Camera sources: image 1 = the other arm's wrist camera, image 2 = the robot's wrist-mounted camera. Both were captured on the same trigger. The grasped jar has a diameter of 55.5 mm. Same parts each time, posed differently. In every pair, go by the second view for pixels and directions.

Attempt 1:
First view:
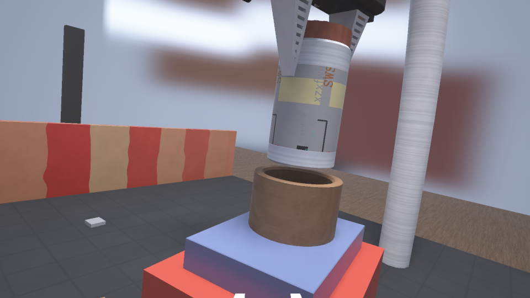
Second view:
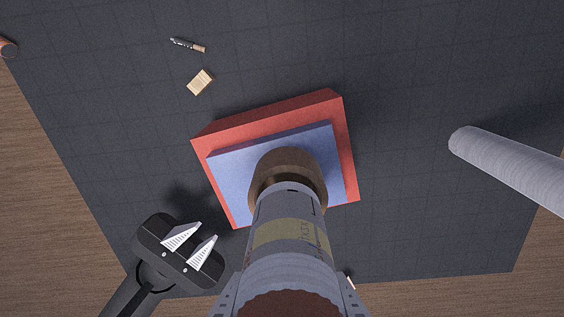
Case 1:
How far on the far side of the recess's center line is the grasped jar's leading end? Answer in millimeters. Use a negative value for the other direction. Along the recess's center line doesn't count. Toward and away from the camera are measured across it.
0.0
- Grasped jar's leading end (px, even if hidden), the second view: [288, 208]
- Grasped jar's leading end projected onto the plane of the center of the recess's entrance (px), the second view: [287, 201]

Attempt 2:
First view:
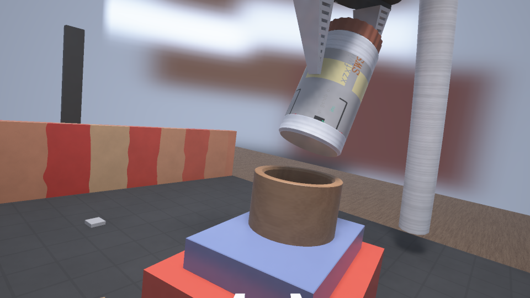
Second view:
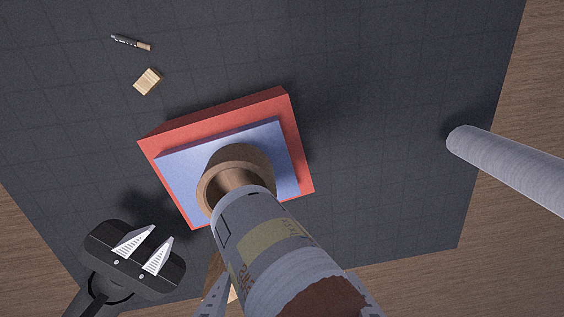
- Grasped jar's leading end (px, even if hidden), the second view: [244, 213]
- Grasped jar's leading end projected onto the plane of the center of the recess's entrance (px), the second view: [245, 196]

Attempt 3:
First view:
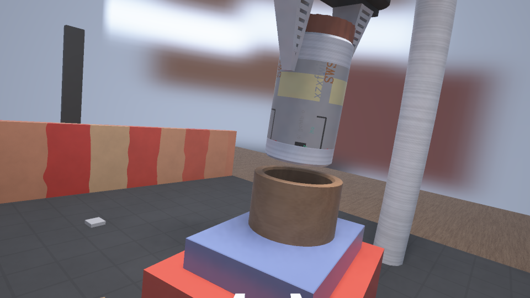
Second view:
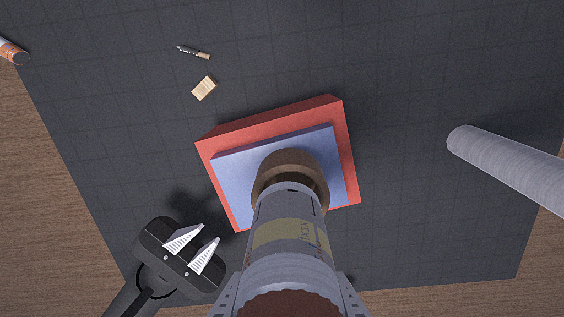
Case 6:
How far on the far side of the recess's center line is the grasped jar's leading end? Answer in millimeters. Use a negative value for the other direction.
-1.0
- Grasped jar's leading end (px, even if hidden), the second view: [288, 208]
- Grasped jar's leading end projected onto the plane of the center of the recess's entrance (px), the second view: [287, 199]

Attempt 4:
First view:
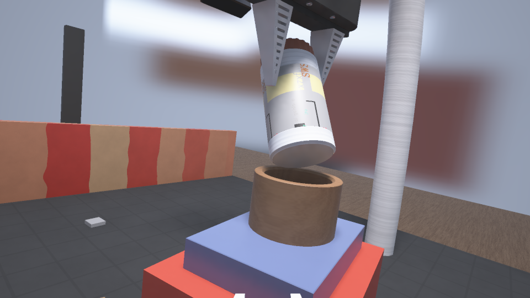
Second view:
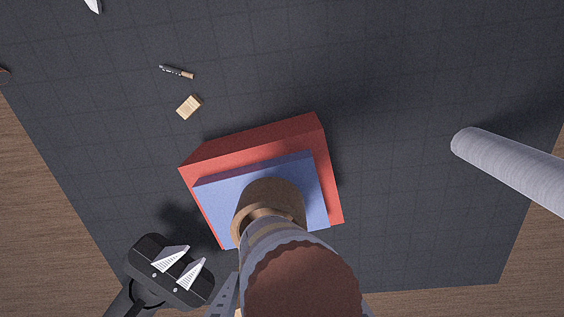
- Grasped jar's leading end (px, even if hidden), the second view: [270, 246]
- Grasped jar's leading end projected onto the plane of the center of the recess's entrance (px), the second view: [271, 233]

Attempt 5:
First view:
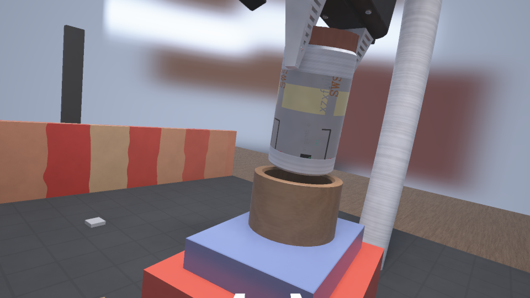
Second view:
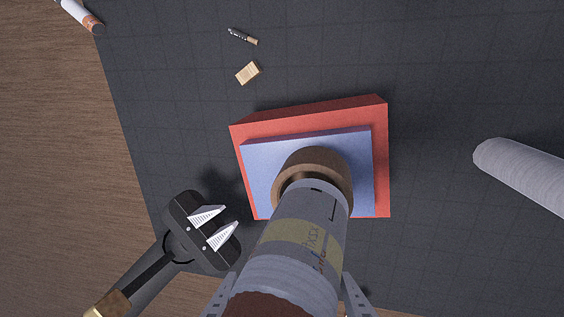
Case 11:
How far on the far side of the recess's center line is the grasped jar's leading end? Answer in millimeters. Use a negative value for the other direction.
-3.1
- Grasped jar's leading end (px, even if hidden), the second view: [314, 204]
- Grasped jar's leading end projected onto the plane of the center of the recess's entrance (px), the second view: [315, 199]

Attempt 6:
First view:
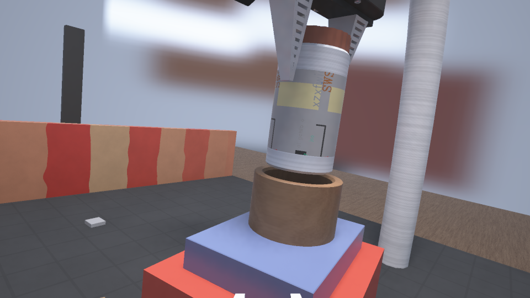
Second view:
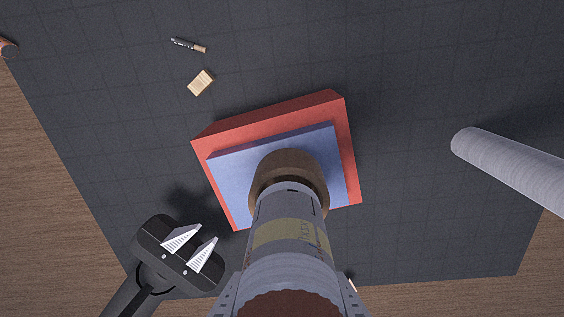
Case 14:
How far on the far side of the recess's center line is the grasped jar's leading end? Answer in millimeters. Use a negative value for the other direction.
-0.3
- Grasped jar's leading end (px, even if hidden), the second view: [288, 208]
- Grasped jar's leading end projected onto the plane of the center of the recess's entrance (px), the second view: [288, 203]
